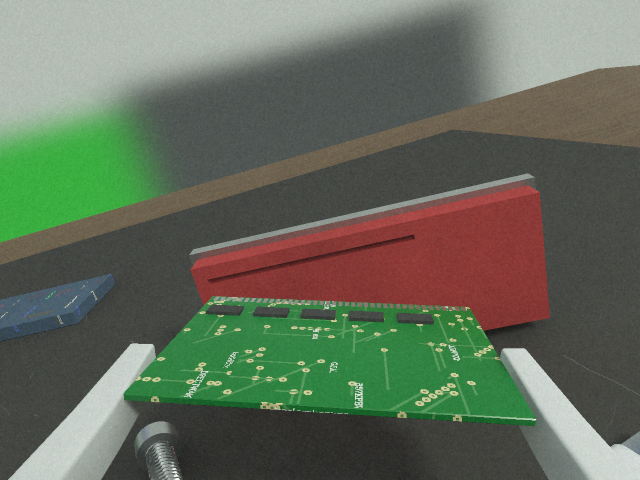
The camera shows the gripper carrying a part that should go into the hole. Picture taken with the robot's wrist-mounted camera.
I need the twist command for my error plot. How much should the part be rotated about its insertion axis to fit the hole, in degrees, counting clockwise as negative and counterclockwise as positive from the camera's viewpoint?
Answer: 14°
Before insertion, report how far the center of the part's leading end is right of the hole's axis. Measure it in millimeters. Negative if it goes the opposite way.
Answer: 10
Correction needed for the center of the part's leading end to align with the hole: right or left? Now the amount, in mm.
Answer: Left, 10 mm
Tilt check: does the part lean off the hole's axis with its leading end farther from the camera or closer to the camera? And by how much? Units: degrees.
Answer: Farther, 7°
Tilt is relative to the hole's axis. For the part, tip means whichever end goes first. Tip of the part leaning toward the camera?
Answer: No
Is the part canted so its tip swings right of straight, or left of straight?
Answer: Right
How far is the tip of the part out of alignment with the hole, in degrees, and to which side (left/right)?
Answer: 4 degrees, right
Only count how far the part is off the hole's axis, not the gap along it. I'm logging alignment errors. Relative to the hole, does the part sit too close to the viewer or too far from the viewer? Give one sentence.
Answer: It sits too far from the viewer.
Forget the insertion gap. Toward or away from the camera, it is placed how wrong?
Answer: Too far away from the camera
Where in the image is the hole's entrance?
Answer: (309, 259)
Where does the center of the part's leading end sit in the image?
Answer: (337, 303)
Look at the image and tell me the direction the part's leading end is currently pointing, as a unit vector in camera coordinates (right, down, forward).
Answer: [0.09, -0.23, 0.97]
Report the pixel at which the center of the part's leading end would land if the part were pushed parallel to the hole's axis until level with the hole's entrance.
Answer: (336, 263)
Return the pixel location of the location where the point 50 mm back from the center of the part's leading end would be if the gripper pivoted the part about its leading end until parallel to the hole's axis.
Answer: (341, 412)
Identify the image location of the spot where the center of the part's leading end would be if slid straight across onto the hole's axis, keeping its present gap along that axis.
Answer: (305, 299)
